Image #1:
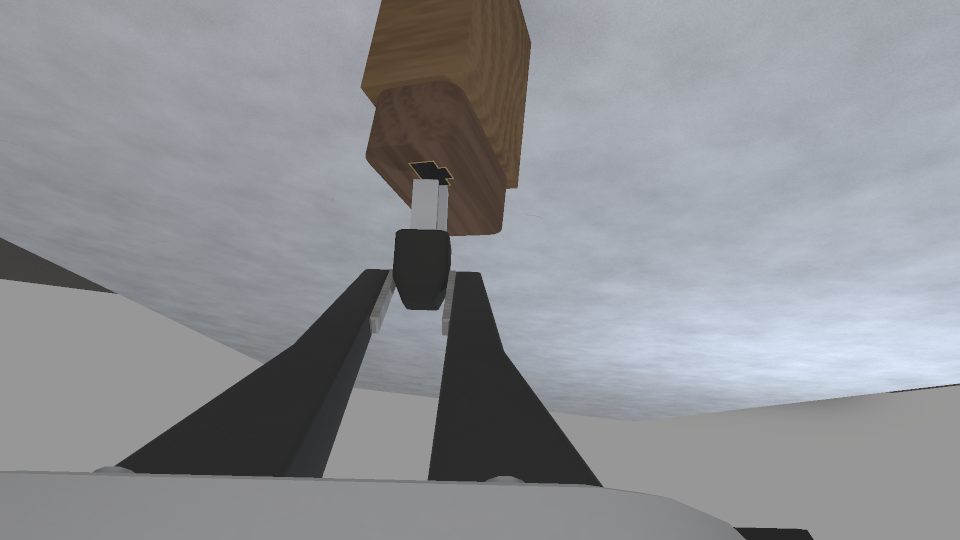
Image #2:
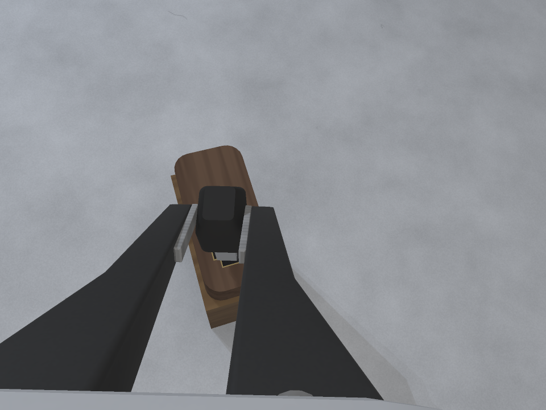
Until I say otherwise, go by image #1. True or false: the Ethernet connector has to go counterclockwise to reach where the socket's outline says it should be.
True.

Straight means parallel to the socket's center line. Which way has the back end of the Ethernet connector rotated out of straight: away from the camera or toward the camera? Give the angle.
Away from the camera, 3°

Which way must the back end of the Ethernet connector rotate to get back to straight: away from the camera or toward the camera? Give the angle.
Toward the camera, 3°

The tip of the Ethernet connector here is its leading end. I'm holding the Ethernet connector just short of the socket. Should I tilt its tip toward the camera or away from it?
Away from the camera.

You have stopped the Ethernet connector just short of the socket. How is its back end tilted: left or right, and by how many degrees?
Right, 6°

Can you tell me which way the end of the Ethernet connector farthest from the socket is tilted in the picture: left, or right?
Right

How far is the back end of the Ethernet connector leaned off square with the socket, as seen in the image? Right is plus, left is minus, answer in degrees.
6°
